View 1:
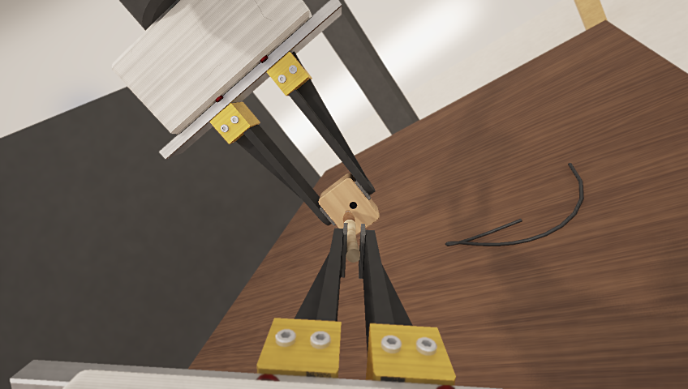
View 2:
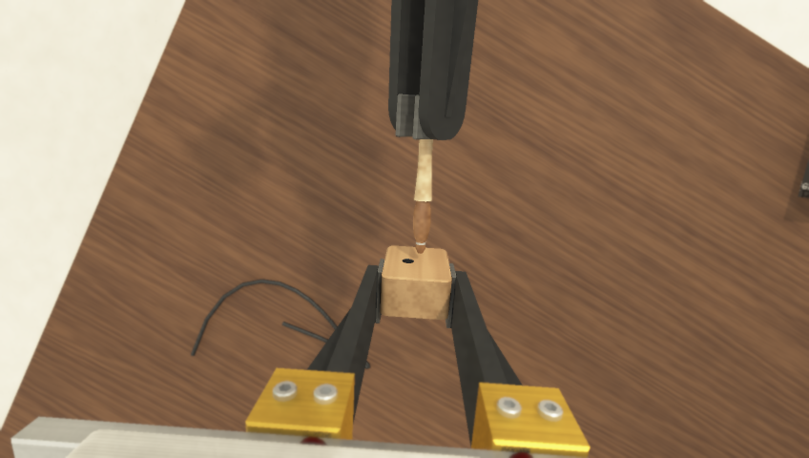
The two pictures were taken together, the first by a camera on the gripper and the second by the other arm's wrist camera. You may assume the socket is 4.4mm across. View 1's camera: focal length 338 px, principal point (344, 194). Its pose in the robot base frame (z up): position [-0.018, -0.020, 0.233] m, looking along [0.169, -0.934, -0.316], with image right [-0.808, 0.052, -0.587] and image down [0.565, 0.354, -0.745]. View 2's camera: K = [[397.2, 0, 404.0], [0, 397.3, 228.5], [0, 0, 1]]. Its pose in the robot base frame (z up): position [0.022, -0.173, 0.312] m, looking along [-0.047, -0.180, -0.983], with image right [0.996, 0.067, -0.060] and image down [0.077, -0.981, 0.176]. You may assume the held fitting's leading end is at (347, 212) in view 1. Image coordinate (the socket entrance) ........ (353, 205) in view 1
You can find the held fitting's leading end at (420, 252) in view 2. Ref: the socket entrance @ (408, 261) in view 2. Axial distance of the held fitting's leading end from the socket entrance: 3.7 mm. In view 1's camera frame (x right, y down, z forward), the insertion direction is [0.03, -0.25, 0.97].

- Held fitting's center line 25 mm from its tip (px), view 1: (349, 227)
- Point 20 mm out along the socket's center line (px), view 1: (353, 215)
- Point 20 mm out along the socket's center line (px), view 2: (411, 212)
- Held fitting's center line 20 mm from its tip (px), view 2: (422, 203)
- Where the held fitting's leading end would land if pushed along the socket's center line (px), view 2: (419, 261)
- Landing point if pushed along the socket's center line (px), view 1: (347, 210)
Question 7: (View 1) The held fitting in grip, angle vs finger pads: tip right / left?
Left
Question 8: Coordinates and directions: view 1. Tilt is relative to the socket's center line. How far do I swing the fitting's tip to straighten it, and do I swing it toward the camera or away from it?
2.6°, away from the camera
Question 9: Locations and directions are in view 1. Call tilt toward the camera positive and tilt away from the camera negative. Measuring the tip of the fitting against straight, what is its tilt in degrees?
+2.6°
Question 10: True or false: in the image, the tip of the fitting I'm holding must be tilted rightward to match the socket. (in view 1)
True
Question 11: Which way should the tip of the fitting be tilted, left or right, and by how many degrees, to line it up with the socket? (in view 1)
Right, 3.6 degrees
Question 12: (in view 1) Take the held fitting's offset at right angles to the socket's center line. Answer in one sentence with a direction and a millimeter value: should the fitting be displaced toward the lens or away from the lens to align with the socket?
It should be displaced 3.3 mm toward the lens.
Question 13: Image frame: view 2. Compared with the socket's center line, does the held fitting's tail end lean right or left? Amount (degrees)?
1.2 degrees left
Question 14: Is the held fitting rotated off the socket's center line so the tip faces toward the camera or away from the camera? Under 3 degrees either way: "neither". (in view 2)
Toward
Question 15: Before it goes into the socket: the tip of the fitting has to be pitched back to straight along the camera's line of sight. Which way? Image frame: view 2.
Away from the lens
